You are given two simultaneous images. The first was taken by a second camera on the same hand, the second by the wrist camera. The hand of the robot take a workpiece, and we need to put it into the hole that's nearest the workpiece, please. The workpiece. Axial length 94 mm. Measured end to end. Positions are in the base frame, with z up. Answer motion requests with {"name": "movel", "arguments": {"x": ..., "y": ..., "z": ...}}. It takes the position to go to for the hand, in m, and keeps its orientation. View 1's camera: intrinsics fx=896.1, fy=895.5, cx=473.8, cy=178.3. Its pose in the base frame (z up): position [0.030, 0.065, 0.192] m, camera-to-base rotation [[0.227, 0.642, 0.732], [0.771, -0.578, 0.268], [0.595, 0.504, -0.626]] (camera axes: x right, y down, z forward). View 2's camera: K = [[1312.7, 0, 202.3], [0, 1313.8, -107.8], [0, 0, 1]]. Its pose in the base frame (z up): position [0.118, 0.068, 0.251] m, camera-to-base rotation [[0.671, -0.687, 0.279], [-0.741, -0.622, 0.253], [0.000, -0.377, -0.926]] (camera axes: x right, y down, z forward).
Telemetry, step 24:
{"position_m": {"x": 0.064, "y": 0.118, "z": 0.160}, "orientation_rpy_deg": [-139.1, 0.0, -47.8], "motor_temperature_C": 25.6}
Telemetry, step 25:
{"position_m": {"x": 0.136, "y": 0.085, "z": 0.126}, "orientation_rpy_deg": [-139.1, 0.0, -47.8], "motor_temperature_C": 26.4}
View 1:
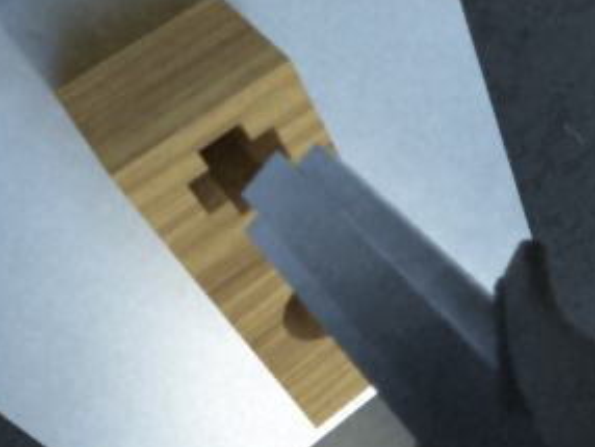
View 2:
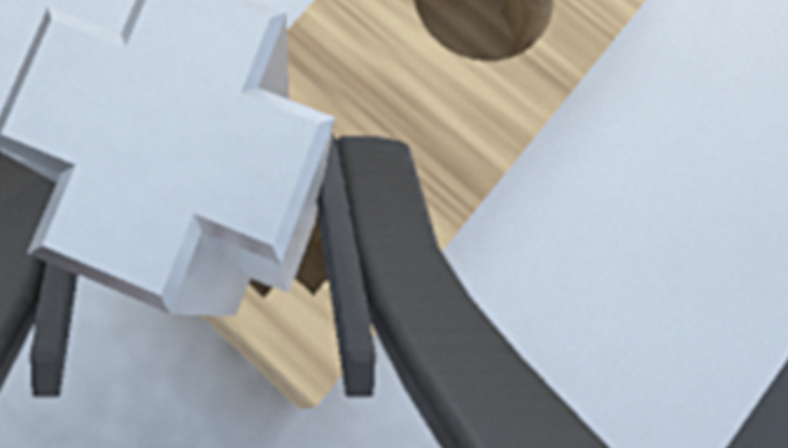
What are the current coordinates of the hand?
{"x": 0.136, "y": 0.085, "z": 0.126}
